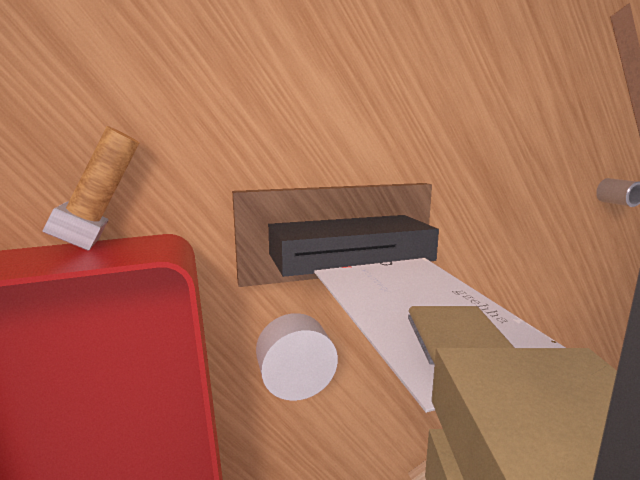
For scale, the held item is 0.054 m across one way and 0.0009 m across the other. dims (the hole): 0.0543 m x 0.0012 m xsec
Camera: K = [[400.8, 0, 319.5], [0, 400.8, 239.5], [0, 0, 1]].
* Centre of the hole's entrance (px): [347, 250]
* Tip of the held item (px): [371, 264]
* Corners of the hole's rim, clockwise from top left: [297, 253], [394, 245], [393, 247], [297, 256]
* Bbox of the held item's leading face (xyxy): [317, 258, 421, 271]
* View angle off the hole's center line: 27 deg
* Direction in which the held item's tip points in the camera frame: [-0.32, -0.31, 0.90]
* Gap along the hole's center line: 2.7 cm
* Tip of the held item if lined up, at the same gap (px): [369, 267]
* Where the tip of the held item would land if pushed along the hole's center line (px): [350, 248]
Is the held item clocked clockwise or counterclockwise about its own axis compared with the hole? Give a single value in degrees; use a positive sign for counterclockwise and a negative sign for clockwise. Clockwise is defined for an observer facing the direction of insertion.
0
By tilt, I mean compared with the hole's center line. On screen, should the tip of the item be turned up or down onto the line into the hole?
down
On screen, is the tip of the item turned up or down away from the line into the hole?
up
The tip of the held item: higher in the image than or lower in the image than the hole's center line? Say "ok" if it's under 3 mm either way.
ok
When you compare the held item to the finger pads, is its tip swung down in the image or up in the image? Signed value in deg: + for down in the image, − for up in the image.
-4
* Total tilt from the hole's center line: 4 deg
